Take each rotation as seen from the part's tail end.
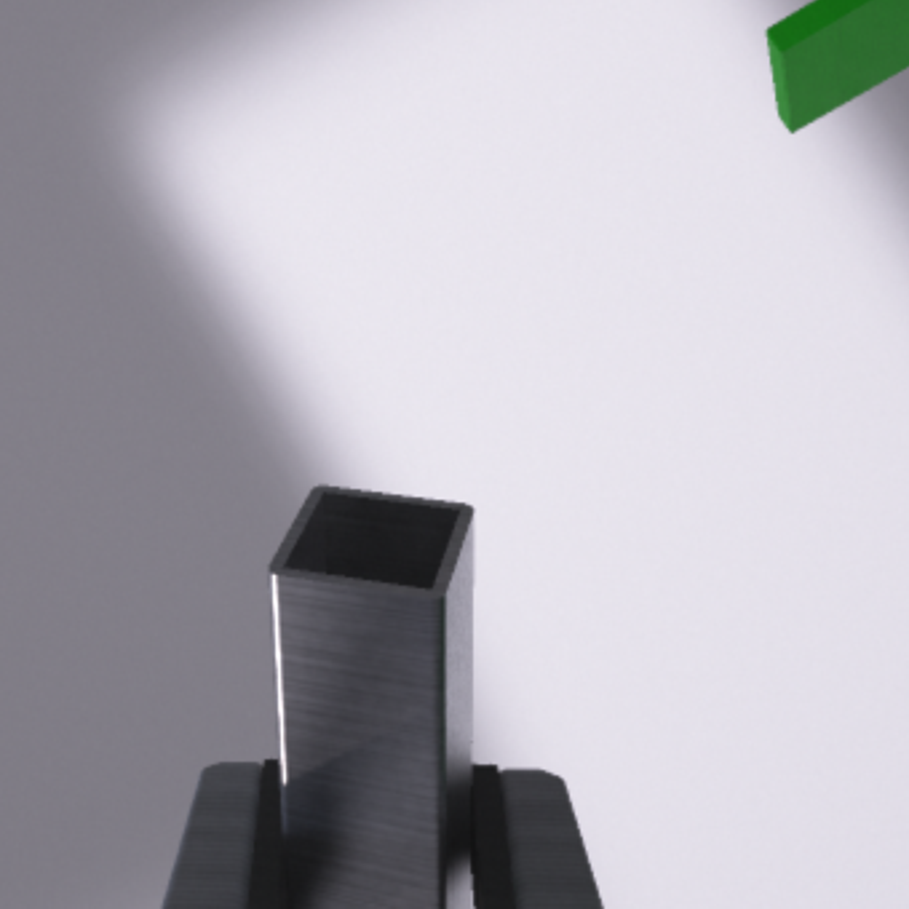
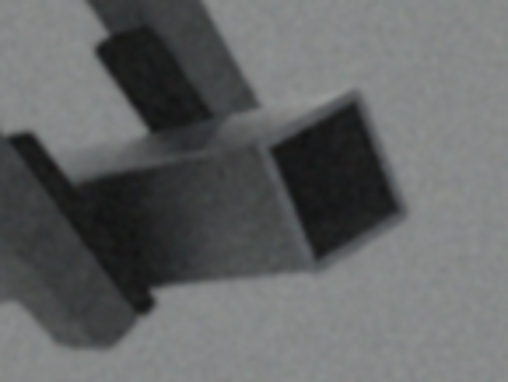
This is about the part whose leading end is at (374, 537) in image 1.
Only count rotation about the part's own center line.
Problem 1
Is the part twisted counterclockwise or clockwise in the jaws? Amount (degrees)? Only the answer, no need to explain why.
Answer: 14° counterclockwise

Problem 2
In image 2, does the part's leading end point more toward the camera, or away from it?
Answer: toward

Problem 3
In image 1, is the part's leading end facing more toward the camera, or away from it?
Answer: toward
